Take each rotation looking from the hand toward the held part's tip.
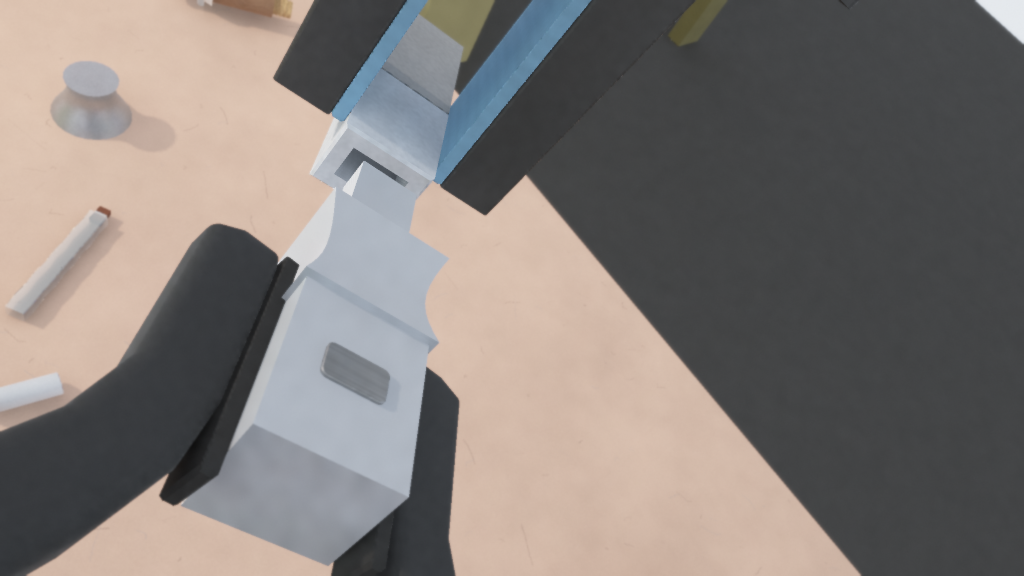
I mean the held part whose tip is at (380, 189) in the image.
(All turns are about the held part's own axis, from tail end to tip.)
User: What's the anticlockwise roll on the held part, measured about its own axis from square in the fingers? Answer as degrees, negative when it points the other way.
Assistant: 9
